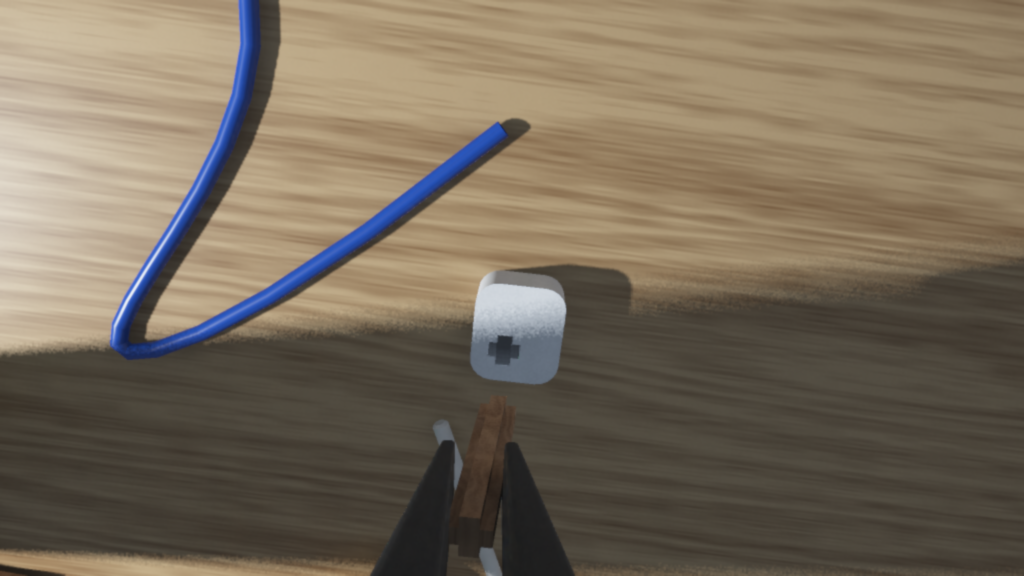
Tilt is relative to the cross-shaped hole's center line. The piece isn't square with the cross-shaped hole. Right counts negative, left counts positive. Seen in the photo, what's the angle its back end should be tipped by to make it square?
-3.8°
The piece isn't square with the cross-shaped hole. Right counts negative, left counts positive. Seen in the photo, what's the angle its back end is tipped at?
3.8°
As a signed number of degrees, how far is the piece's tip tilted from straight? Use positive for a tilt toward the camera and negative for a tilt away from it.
+1.6°
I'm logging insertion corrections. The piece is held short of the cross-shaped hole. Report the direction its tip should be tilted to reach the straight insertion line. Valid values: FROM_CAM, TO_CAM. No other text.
FROM_CAM
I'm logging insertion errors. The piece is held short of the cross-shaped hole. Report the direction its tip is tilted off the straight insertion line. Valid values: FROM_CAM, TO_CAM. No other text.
TO_CAM
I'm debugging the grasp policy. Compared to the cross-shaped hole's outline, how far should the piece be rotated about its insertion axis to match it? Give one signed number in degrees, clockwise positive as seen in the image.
3.3°
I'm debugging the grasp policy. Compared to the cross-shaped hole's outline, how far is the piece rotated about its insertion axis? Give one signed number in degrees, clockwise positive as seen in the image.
-3.3°
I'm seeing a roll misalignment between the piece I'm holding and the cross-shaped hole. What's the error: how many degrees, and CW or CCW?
3.3° CCW
